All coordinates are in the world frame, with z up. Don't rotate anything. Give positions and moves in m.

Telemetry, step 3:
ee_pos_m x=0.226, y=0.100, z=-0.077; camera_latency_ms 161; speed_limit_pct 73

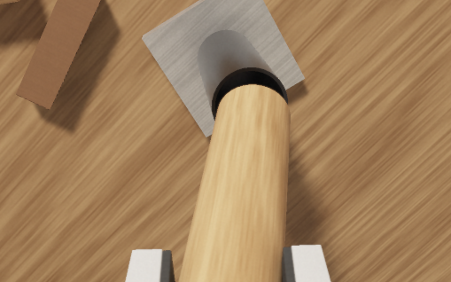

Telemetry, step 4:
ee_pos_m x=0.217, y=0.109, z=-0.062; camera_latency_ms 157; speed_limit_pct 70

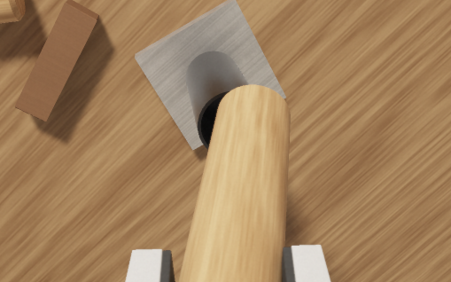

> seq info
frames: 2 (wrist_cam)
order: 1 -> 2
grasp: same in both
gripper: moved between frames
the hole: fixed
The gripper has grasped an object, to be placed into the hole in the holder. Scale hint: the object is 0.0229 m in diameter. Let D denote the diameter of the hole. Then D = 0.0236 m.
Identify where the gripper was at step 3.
x=0.226, y=0.100, z=-0.077
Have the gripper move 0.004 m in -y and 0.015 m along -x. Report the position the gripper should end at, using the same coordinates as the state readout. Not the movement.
x=0.202, y=0.105, z=-0.062
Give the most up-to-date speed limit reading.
70%
